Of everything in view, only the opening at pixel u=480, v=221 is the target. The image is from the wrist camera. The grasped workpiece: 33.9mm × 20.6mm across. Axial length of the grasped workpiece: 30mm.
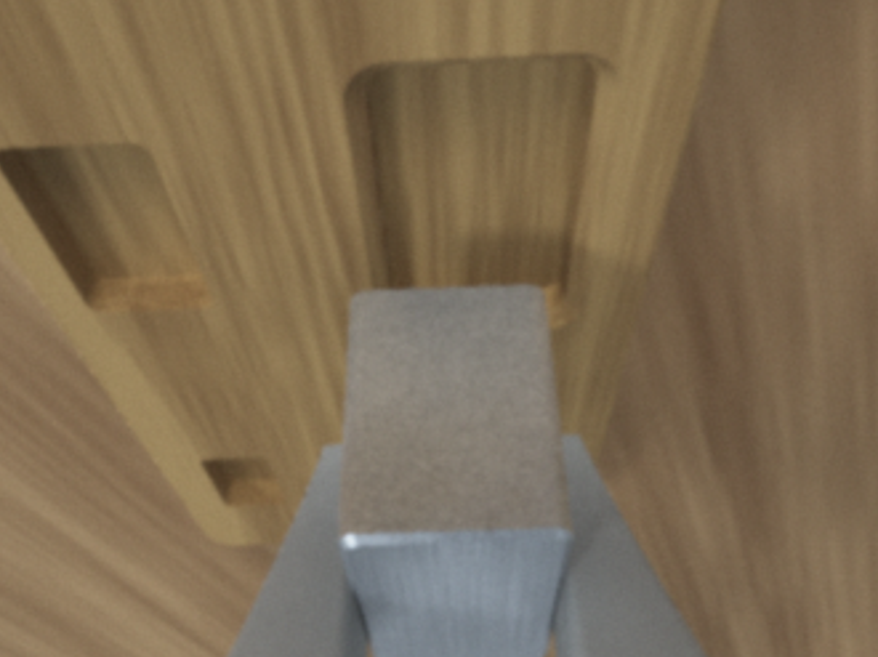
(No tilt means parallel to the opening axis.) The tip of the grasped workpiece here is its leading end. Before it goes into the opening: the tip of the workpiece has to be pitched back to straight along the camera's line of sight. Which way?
Toward the lens
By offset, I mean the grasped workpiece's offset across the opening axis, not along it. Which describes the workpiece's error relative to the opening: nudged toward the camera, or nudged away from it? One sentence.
It's nudged away from the camera.
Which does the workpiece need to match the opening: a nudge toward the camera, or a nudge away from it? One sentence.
It needs a nudge toward the camera.
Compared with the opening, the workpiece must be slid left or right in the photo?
Right
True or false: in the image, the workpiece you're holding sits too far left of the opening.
True
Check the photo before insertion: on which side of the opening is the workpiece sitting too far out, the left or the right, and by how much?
The left, 4.4 mm
